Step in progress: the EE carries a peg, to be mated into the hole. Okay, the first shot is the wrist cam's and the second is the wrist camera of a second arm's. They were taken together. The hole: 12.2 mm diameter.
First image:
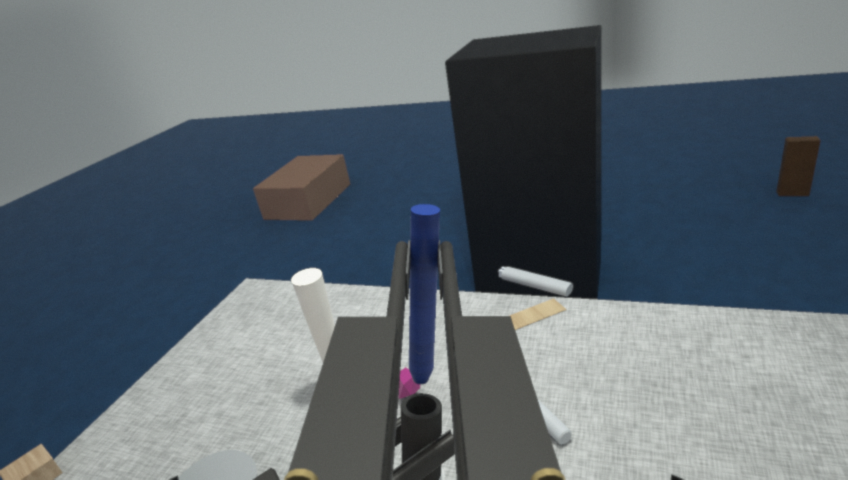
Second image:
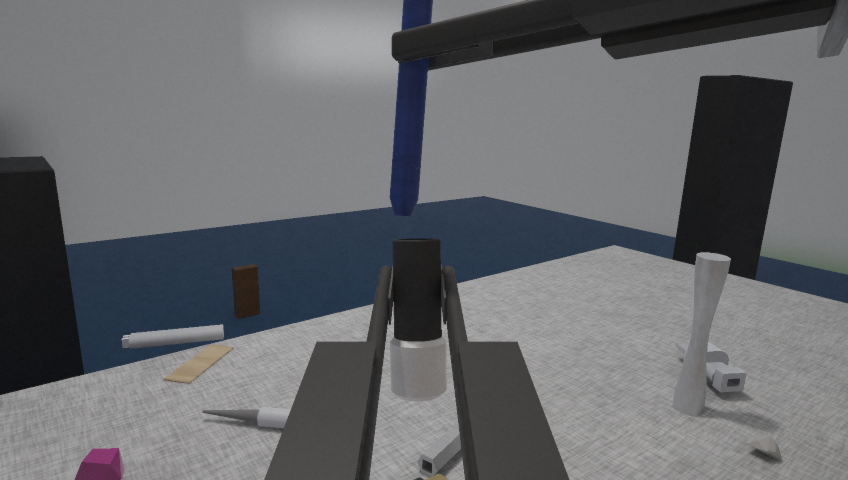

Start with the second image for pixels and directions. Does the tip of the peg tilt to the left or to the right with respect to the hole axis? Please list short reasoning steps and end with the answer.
Tip at x=402, y=215
50 mm back along its center line: x=413, y=70
If it were straight, that would be at x=400, y=71
The difference has a component of 12.9 px to the right
At about 2.9 px/mm, that's 12.9 / 2.9 = 4.4 mm
Its tail end leans asin(4.4 / 50) = 5° that way, so its tip points to the left
So: left

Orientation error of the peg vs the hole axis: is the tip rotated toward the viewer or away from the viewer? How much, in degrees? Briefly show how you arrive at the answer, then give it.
Tip at x=402, y=215
50 mm back along its center line: x=413, y=70
If it were straight, that would be at x=400, y=71
The difference has a component of 1.1 px toward the viewer
At about 0.79 px/mm, that's 1.1 / 0.79 = 1.4 mm
Its tail end leans asin(1.4 / 50) = 2° that way, so its tip points away from the viewer
So: 2° away

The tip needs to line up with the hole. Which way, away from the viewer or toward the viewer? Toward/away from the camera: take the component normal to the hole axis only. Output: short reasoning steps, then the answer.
The second image: tip at x=402, y=215, hole at x=416, y=239
The first image: tip at x=420, y=379, hole at x=421, y=405
Let g be the gap along the axis, d the offset away from the second image's camera, and s the offset to the right in the second image
s ≈ -4.6 mm
In the second image it looks 8.4 mm out along the axis: 1.0 g + 0.04 d = 8.4
In the first image it looks -0.2 mm across the axis (right is positive): 0.83 d + 0.55 s = -0.2
Solving: g = 8.3 mm, d = 2.8 mm
So: toward

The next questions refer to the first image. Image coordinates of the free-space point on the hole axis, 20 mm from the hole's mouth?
x=421, y=362

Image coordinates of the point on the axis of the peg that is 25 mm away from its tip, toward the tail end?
x=422, y=327

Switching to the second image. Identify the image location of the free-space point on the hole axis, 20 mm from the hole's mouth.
x=415, y=181

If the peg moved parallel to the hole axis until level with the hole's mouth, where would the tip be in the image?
x=403, y=239

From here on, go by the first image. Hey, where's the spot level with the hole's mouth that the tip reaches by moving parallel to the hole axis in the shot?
x=420, y=396
